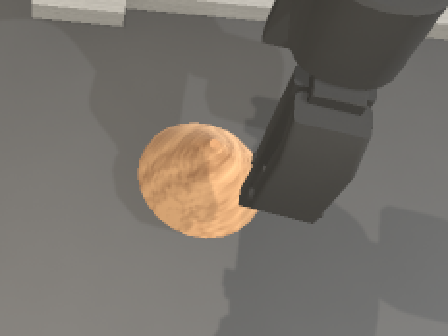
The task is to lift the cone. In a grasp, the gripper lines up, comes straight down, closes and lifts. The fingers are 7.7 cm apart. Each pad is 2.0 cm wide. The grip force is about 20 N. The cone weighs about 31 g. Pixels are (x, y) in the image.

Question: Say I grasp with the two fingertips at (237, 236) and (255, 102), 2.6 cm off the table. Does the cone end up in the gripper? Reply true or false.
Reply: false
